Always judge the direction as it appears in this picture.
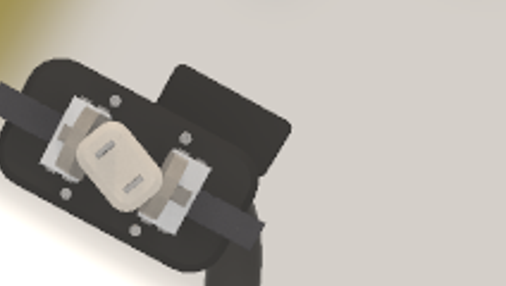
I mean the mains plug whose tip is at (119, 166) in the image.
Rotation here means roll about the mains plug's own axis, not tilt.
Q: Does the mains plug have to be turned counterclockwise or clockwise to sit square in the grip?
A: counterclockwise

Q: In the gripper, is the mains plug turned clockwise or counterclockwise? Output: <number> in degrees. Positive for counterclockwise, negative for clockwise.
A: -22

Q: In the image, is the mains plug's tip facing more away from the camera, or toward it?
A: toward
